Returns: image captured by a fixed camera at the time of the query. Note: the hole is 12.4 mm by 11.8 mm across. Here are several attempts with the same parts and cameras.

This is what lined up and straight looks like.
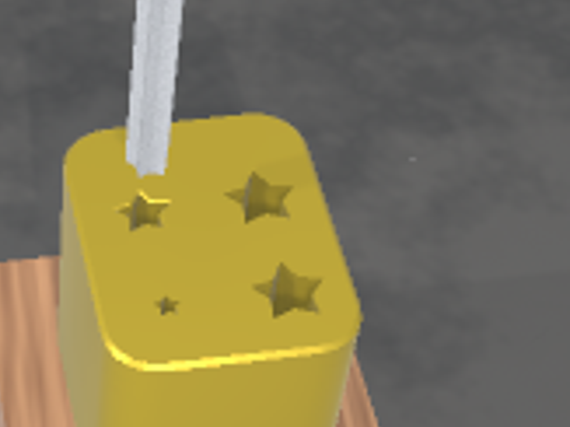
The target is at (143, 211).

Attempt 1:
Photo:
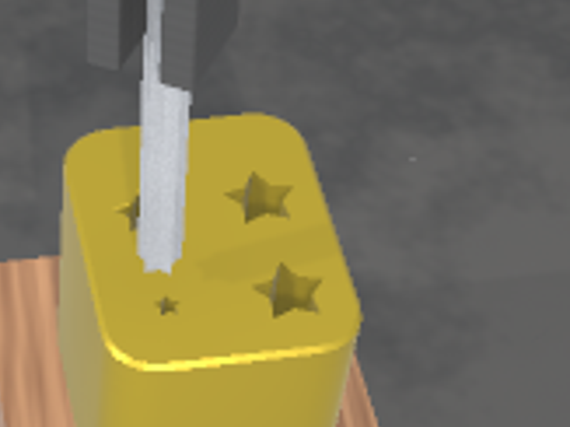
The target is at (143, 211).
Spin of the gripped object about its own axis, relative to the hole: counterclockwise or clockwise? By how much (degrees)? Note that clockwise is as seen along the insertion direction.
15° clockwise
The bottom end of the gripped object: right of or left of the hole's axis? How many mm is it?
4.7 mm right
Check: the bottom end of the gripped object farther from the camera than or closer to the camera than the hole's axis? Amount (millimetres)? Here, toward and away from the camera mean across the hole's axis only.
21.9 mm closer
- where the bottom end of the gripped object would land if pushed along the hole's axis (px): (157, 283)

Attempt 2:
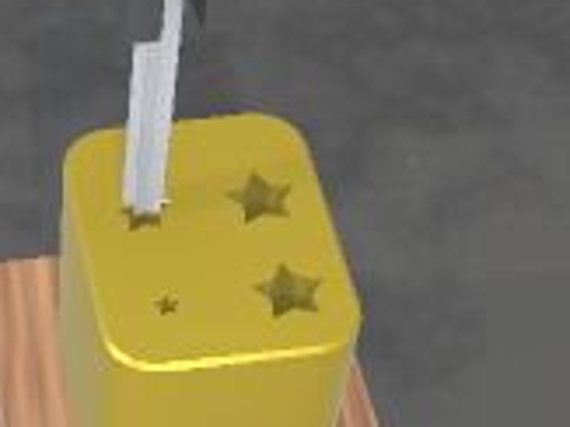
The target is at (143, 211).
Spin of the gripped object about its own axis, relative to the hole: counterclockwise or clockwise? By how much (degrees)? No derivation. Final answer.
0°
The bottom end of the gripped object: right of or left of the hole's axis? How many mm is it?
0.0 mm
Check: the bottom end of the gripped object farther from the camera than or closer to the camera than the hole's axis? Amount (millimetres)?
0.5 mm farther
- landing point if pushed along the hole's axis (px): (143, 210)

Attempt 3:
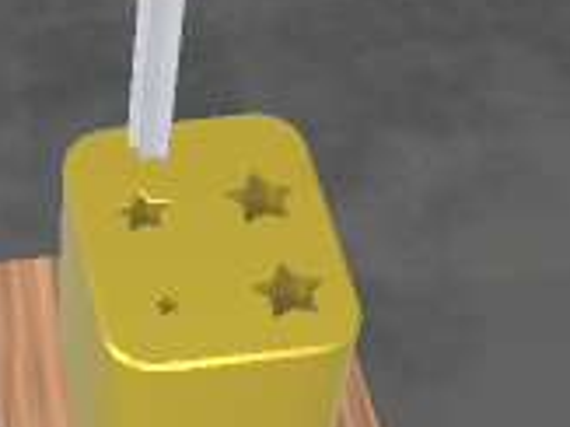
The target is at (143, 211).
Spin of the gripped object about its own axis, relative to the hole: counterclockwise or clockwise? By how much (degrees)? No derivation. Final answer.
0°
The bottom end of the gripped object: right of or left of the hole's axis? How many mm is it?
0.1 mm right
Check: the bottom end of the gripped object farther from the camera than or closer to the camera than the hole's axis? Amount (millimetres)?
0.6 mm closer
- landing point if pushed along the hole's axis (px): (143, 213)

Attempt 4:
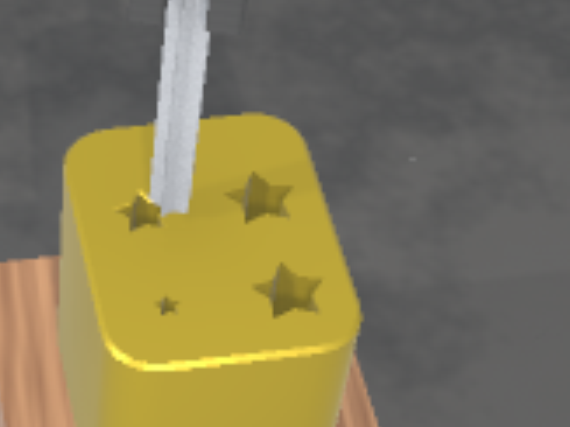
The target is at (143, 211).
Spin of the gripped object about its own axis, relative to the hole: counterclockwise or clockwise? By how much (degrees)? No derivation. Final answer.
1° clockwise
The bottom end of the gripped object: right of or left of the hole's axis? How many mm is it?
6.2 mm right
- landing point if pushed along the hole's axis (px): (169, 212)

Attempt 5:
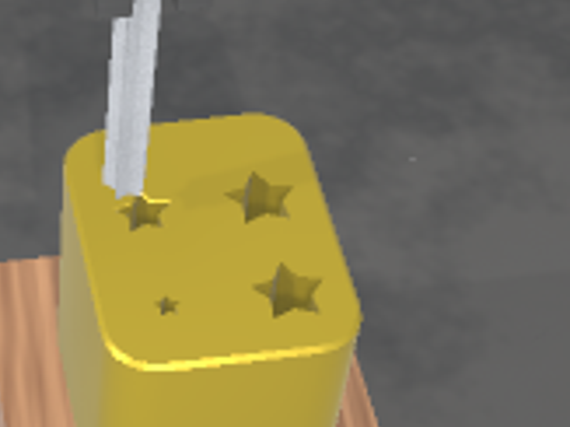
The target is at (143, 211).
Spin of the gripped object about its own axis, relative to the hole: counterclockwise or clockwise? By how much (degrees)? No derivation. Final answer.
1° counterclockwise
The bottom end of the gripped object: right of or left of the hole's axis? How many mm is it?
4.7 mm left
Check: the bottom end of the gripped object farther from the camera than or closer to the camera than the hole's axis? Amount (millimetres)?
1.1 mm closer
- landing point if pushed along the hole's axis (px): (123, 213)

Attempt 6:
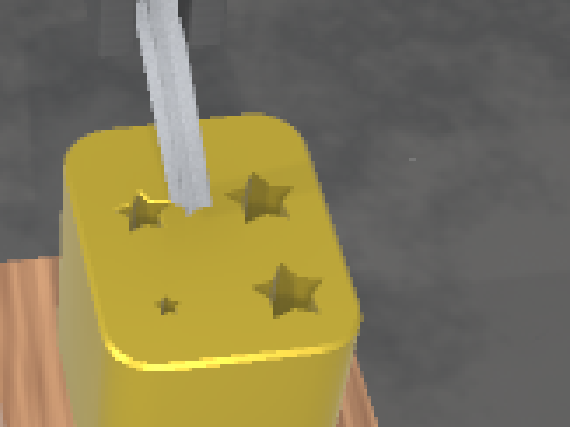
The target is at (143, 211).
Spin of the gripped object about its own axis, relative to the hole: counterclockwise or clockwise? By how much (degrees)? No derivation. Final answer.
11° counterclockwise
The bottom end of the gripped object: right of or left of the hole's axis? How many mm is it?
11.3 mm right
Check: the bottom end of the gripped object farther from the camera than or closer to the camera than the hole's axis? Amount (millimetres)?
2.6 mm farther
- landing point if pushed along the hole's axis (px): (192, 207)

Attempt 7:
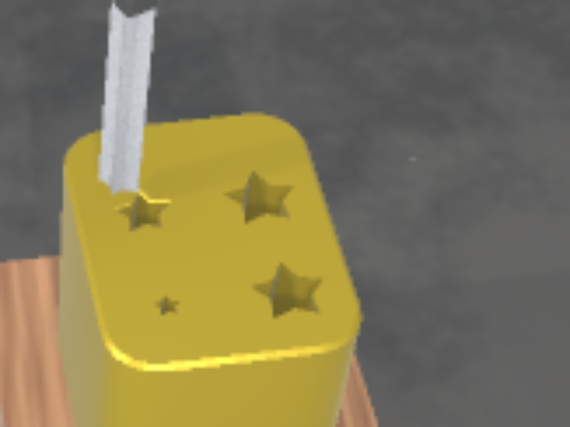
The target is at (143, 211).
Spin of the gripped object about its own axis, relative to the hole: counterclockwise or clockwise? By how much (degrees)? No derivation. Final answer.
3° counterclockwise
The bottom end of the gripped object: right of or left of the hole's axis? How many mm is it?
5.9 mm left
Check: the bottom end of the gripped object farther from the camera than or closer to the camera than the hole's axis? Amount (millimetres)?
4.0 mm farther
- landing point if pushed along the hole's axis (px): (119, 197)
